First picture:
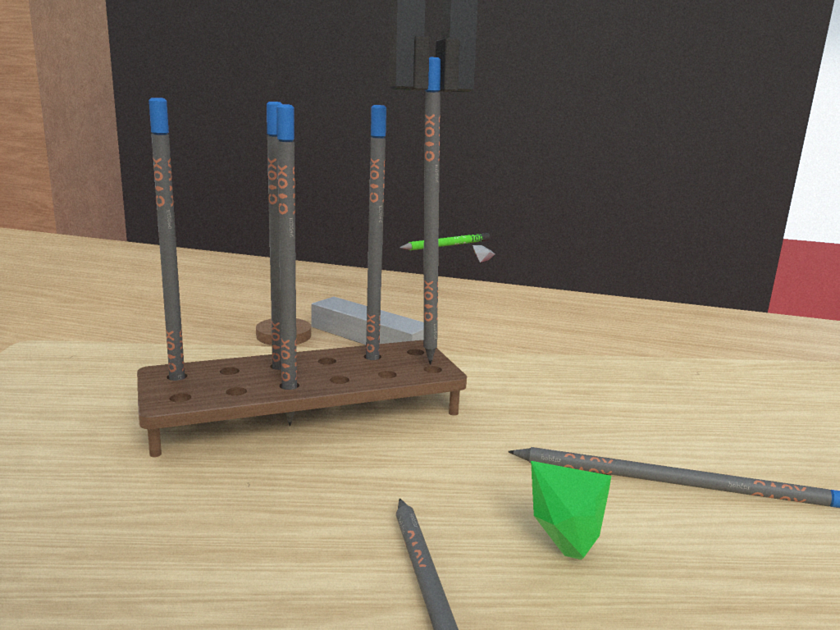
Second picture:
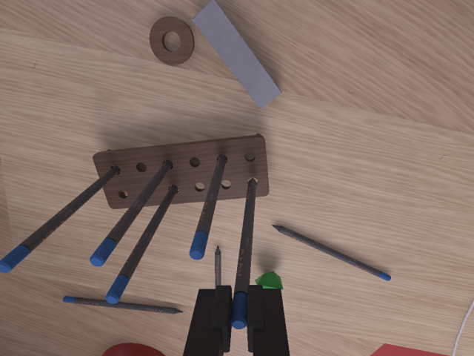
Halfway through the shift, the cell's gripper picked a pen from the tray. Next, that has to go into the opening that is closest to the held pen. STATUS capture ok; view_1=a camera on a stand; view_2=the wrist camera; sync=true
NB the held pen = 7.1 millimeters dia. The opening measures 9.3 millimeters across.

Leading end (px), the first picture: [430, 364]
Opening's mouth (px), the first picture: [432, 369]
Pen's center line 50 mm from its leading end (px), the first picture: [430, 270]
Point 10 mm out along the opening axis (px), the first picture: [433, 351]
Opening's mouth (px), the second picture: [252, 182]
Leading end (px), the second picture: [252, 178]
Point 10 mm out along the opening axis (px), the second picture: [252, 187]
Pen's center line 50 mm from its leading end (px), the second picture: [249, 206]
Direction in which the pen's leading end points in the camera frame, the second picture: [0.09, -0.40, 0.91]
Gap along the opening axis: 1.0 mm
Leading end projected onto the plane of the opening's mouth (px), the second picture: [252, 177]
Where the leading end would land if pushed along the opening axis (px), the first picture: [430, 366]
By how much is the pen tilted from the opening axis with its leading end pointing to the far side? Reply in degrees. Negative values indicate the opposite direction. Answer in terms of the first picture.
1
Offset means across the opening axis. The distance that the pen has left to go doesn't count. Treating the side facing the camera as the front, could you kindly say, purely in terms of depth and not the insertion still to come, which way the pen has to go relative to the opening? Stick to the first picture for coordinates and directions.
Toward the front
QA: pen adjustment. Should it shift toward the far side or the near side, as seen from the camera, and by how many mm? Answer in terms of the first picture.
Near side, 4.2 mm
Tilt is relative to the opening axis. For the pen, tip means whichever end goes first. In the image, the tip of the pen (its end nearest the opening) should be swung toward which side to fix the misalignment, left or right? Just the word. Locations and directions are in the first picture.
left
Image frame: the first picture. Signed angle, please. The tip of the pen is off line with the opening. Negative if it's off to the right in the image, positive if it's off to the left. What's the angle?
-2°
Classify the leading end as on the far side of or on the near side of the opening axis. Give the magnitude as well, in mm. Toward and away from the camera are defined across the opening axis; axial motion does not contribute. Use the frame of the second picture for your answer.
Near side, 4.5 mm
